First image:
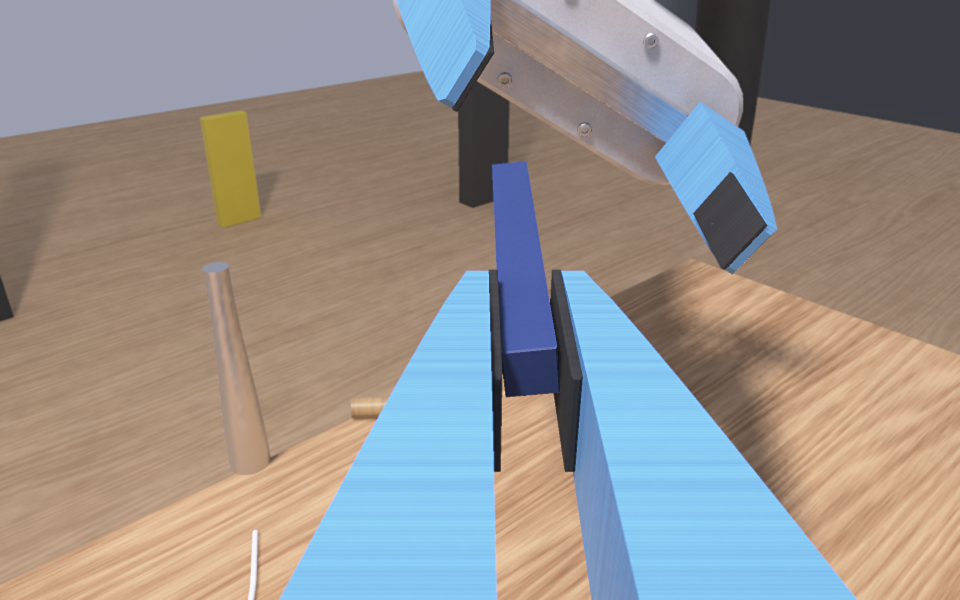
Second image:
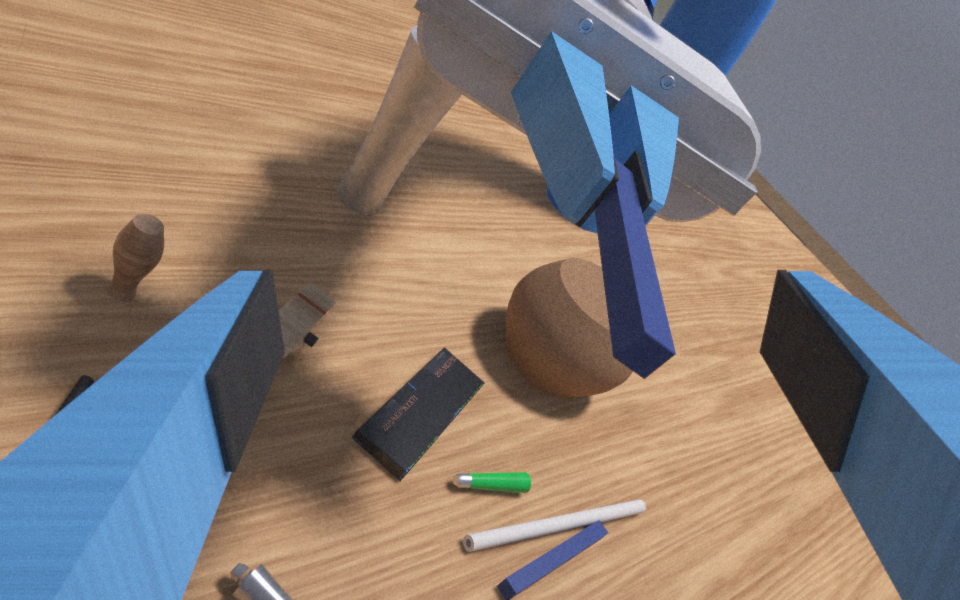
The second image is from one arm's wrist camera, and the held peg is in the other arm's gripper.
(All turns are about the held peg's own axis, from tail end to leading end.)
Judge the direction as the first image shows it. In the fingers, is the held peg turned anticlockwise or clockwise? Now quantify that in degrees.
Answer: anticlockwise, 6 degrees
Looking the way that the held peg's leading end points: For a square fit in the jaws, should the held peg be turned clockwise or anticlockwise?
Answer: clockwise
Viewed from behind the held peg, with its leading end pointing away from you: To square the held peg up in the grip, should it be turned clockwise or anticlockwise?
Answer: clockwise
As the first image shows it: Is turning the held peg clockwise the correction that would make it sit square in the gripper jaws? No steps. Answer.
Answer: yes
